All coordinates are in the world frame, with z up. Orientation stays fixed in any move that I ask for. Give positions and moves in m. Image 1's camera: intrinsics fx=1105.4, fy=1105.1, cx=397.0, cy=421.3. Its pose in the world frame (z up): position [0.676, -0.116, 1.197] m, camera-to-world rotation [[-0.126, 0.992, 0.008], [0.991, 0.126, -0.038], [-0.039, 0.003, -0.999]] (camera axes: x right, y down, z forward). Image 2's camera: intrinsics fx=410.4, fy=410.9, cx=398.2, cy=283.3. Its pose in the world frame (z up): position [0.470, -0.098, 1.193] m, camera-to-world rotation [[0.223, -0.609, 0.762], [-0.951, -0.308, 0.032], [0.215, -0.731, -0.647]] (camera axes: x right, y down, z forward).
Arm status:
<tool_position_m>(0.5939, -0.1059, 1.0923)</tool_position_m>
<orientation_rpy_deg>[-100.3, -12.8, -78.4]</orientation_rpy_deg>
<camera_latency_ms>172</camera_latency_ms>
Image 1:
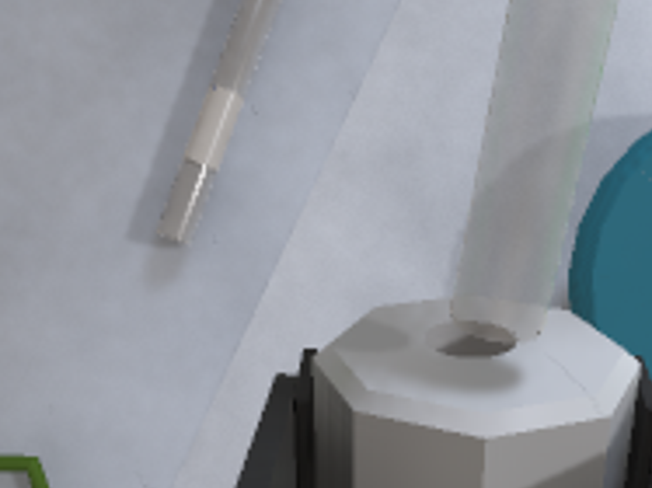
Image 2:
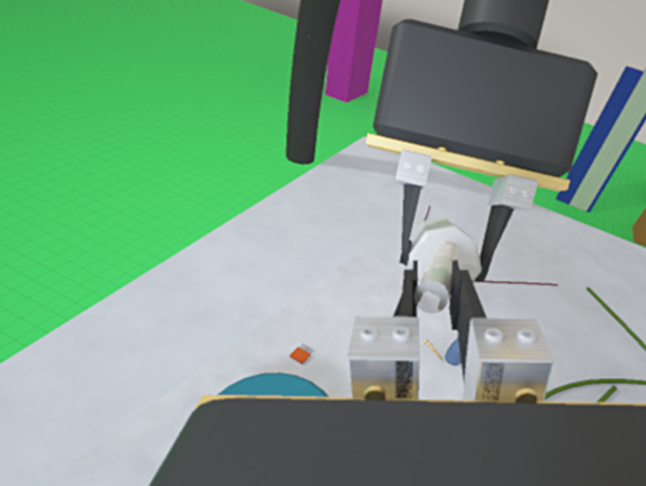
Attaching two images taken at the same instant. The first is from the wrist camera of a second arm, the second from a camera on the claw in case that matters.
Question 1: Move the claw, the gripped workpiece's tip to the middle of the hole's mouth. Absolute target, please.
(0.5947, -0.1086, 1.0795)
